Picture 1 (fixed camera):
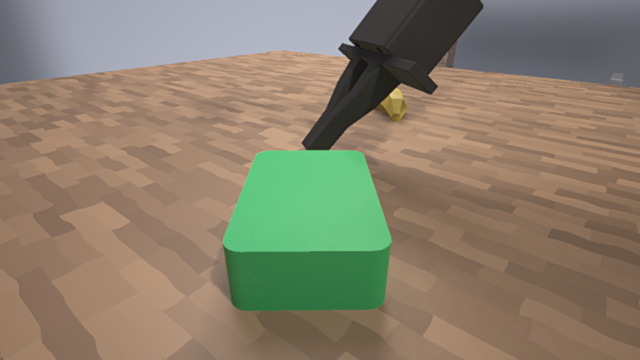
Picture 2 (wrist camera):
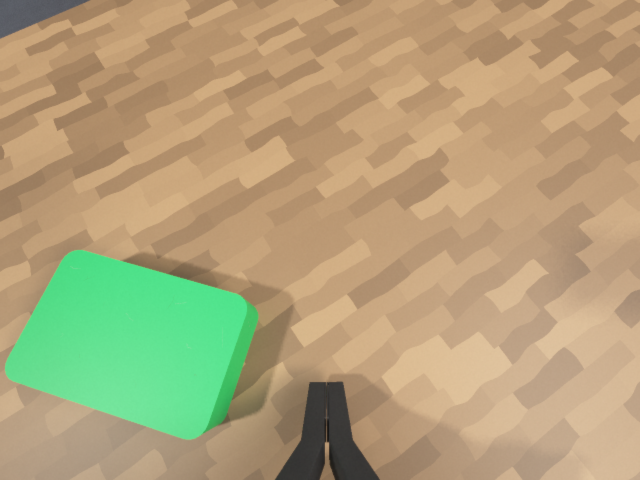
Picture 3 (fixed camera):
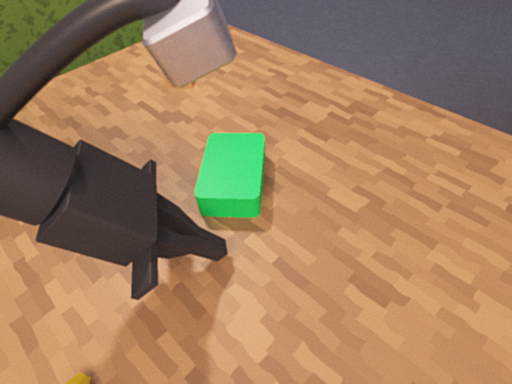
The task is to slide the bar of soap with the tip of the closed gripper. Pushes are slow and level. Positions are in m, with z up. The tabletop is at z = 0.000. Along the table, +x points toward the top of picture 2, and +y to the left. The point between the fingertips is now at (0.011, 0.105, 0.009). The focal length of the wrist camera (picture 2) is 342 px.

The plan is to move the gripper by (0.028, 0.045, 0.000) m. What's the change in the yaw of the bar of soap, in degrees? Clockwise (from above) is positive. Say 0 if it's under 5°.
-7

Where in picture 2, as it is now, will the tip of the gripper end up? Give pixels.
(230, 328)

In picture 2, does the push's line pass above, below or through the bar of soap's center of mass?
Above it
